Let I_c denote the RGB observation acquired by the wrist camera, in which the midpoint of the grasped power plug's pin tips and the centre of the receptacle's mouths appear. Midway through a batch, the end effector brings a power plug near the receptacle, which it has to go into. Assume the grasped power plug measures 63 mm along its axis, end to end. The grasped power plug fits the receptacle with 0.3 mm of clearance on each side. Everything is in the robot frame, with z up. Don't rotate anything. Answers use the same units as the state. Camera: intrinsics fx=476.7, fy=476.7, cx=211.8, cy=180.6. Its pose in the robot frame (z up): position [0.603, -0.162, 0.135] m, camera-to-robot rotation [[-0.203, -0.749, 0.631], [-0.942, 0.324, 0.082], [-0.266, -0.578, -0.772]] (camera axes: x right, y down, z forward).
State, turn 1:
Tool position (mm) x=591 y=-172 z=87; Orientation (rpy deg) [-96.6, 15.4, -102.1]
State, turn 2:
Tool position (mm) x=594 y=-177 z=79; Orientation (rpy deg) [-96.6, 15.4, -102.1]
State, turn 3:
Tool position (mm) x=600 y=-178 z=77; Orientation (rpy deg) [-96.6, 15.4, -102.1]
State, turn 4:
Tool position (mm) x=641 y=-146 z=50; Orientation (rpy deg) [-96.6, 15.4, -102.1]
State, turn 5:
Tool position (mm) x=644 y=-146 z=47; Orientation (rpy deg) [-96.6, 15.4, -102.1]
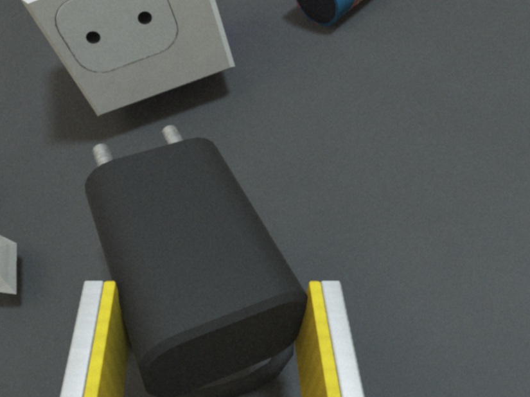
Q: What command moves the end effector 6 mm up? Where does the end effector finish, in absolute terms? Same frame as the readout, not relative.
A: x=644 y=-146 z=53
